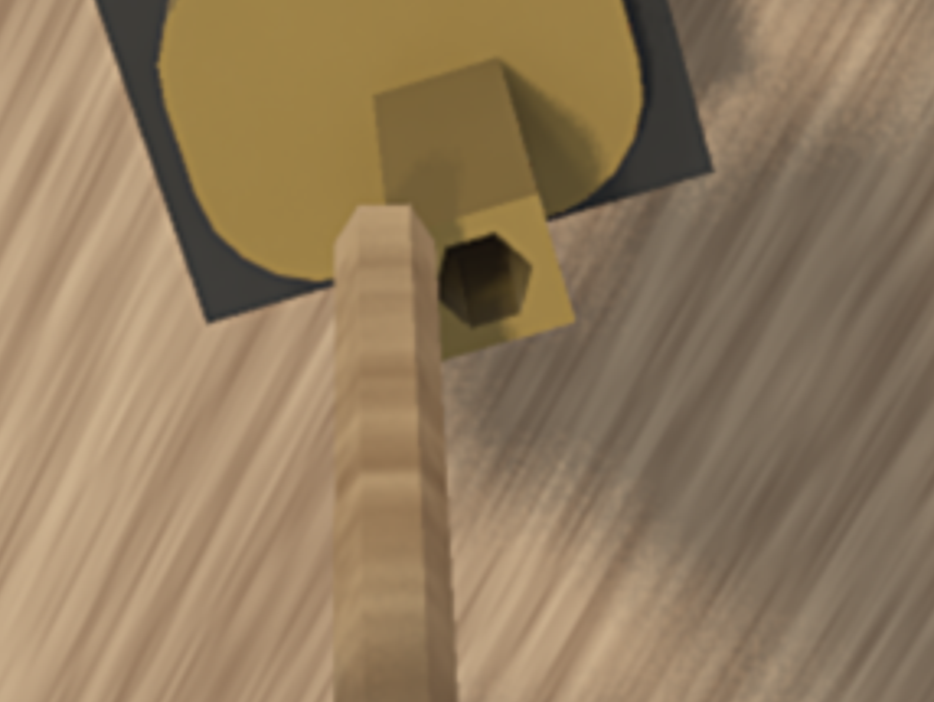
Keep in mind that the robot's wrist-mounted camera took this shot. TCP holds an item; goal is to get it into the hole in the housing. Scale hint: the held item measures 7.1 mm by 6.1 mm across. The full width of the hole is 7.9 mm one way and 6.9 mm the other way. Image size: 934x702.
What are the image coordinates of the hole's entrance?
(482, 280)

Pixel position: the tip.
(384, 240)

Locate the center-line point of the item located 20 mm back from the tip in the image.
(388, 397)

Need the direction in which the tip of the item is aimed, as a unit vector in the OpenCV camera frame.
[0.01, -0.57, 0.82]

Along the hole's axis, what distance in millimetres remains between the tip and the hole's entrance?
11.7 mm

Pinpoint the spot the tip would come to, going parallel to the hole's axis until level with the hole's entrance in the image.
(379, 193)

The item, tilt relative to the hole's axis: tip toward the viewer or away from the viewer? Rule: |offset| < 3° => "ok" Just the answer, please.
toward

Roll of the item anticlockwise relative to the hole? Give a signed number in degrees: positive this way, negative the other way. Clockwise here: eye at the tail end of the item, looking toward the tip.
-16

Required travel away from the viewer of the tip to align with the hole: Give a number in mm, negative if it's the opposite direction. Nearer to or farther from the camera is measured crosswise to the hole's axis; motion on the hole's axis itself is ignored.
8.0

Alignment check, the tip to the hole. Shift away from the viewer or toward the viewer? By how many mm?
8.0 mm away

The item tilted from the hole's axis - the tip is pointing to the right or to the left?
right

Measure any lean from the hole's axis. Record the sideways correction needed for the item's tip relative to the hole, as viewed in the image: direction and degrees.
Left, 3°
